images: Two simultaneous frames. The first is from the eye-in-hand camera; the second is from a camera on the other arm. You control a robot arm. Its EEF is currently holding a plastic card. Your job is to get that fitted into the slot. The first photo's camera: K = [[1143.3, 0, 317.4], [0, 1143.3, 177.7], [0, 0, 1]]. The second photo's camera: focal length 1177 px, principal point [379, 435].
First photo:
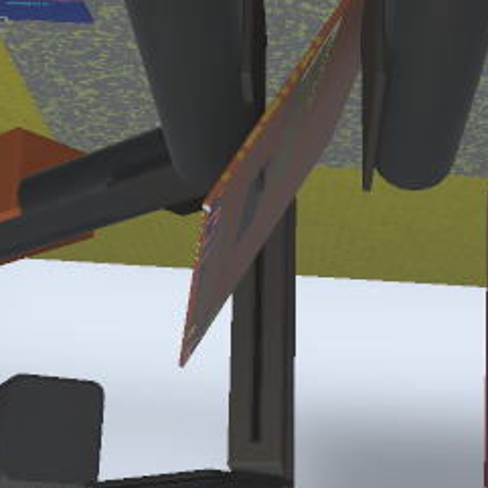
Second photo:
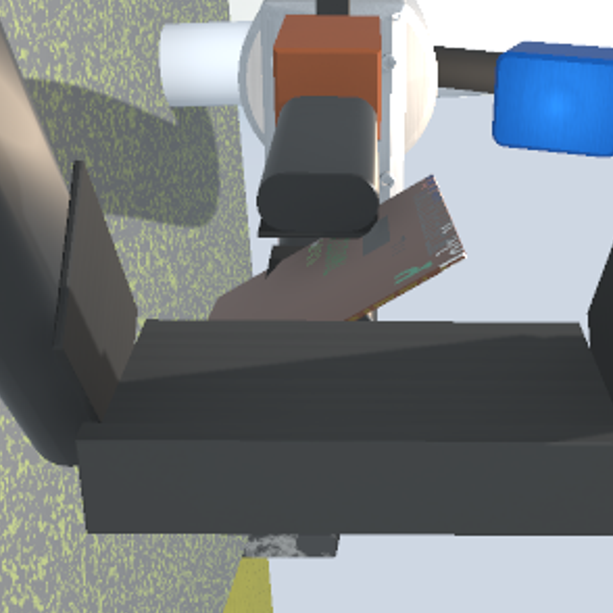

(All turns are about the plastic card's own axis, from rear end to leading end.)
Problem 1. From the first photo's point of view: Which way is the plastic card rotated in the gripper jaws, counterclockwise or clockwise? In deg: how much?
30° clockwise

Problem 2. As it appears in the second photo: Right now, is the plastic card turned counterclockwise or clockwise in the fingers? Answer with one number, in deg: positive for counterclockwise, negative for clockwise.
30
